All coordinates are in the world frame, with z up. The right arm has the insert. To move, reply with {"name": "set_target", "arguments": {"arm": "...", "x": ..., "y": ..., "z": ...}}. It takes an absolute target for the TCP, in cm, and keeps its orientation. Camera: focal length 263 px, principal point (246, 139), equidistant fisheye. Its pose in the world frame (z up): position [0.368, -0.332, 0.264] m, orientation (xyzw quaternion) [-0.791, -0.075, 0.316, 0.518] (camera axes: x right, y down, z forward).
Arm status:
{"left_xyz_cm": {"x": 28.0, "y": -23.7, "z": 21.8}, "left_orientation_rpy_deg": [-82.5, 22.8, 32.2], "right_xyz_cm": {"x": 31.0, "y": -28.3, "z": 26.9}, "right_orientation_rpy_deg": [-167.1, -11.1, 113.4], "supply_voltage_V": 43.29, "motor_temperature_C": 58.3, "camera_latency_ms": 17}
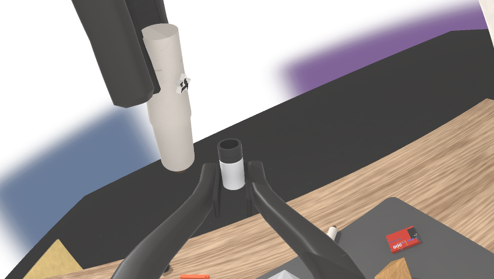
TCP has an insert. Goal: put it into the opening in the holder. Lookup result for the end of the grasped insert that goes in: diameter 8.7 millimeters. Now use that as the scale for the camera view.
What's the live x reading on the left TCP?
28.0 cm
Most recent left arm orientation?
[-82.5, 22.8, 32.2]
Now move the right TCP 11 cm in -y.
{"name": "set_target", "arguments": {"arm": "right", "x": 31.0, "y": -39.3, "z": 26.9}}
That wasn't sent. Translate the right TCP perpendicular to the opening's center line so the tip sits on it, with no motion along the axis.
{"name": "set_target", "arguments": {"arm": "right", "x": 31.4, "y": -25.2, "z": 26.7}}
